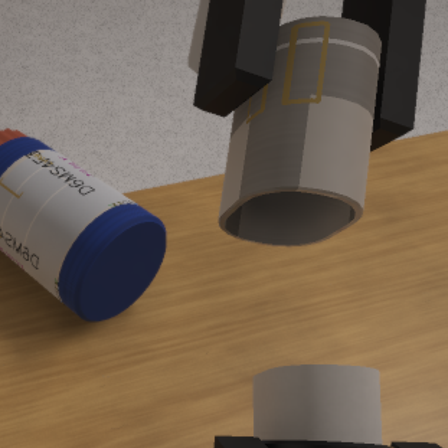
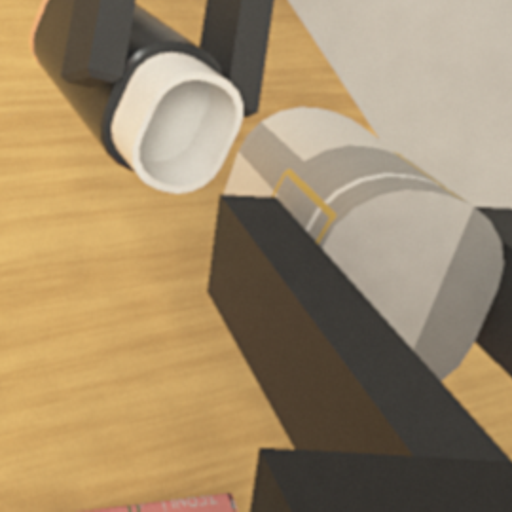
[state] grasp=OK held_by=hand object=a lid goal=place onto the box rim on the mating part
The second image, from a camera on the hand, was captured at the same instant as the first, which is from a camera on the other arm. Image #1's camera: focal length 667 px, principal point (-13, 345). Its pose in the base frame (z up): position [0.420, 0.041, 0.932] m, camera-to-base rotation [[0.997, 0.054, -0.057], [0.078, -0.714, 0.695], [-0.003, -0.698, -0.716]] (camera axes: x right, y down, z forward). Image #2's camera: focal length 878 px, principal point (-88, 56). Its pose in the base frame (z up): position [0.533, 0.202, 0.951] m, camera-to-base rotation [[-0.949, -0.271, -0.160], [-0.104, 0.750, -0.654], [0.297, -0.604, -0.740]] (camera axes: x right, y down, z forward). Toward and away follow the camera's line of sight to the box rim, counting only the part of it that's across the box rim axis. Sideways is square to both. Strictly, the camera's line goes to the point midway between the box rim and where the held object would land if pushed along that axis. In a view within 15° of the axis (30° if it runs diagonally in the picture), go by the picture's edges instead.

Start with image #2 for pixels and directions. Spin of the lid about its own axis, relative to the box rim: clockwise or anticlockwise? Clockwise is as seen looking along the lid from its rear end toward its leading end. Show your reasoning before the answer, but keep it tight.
Across its leading end, its midline runs from (267, 269) to (325, 109)
Matched to the box rim, that would run from (257, 266) to (336, 112)
So it's rolled about 7° anticlockwise
Answer: anticlockwise

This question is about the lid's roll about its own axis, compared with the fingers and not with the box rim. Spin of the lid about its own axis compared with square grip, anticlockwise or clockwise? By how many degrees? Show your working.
Across its leading end, its midline runs from (267, 269) to (325, 109)
Square in the fingers, that would run from (283, 271) to (308, 107)
So it's rolled about 11° clockwise
Answer: clockwise, 11°

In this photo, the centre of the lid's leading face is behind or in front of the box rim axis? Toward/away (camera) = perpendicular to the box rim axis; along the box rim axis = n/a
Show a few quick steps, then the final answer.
Image #2: leading end at (295, 191), box rim at (187, 133)
Image #1: leading end at (285, 220), box rim at (312, 374)
Let g be the gap along the axis, d the offset away from image #2's camera, and s the offset downward in image #2
s ≈ -4.4 mm
In image #2 it looks 15.1 mm out along the axis: 0.51 g + 0.86 d + 0.03 s = 15.1
In image #1 it looks 24.7 mm out along the axis: 0.99 g - 0.14 s = 24.7
Solving: g = 24.3 mm, d = 3.3 mm
Answer: behind

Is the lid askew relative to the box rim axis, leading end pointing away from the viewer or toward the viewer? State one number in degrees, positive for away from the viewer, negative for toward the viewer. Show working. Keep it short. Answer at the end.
If it were straight, the lid would be seen about 37° from end-on
It's seen about 30° from end-on
Its rear end leans 37 - 30 = 7° toward the viewer, so its leading end points away from the viewer
Answer: 7
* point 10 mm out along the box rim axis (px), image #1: (311, 313)
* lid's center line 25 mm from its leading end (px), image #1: (303, 80)
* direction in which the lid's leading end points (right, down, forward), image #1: [-0.19, 0.97, -0.16]
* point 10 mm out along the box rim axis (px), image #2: (212, 158)
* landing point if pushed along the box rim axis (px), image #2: (220, 126)
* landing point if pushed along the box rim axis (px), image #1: (288, 370)
